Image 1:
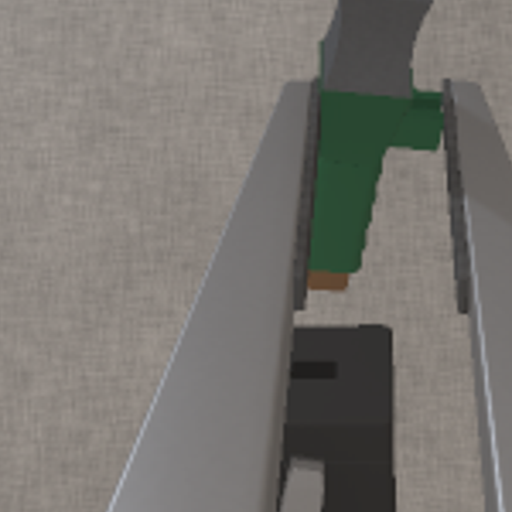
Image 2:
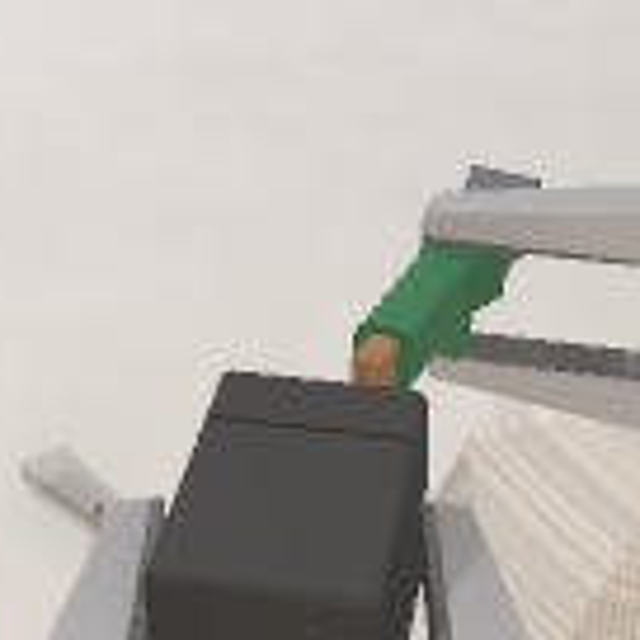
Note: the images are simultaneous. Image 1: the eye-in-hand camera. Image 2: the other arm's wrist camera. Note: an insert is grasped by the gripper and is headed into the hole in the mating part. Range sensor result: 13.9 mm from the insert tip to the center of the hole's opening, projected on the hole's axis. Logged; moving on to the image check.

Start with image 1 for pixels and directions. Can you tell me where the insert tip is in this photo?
[324, 282]
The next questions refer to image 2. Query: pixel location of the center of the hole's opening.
[326, 469]
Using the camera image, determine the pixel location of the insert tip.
[363, 385]
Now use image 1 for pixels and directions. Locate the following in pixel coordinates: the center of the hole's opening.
[314, 369]
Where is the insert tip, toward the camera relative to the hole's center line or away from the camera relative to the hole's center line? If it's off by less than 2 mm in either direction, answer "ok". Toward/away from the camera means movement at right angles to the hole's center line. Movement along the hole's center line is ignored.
ok
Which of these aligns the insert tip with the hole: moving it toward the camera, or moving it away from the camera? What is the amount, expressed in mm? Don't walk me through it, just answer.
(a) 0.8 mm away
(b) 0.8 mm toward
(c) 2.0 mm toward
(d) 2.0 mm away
a
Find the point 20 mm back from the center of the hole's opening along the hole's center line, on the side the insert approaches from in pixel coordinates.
[308, 235]
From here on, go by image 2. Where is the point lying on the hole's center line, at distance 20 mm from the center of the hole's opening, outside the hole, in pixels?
[366, 330]
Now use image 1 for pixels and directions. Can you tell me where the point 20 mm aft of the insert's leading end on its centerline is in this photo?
[348, 160]
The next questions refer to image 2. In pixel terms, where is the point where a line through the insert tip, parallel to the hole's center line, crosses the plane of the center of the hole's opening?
[334, 486]
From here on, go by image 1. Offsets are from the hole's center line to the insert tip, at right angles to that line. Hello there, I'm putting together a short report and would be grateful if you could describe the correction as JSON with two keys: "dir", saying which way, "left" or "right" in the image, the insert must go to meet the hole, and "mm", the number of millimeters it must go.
{"dir": "left", "mm": 1.6}
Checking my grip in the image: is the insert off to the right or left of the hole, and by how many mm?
Right, 1.6 mm
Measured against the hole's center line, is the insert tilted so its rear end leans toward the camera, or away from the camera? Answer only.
Toward
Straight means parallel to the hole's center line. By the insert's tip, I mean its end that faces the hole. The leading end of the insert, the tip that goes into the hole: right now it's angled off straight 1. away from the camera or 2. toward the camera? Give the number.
1
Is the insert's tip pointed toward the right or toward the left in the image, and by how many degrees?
Toward the left, 9°
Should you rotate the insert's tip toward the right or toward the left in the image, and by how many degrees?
Toward the right, 9°
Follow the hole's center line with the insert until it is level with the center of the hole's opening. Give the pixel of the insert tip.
[327, 373]
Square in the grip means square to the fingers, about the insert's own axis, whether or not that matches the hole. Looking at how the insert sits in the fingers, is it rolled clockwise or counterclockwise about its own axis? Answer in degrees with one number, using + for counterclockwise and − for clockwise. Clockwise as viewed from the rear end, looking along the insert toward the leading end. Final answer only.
3
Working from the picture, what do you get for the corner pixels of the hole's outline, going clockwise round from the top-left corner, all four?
[292, 361], [336, 361], [336, 378], [291, 378]
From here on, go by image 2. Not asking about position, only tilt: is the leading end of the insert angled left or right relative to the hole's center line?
Left
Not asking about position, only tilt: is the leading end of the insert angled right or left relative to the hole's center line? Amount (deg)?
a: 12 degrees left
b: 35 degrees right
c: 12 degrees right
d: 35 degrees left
a
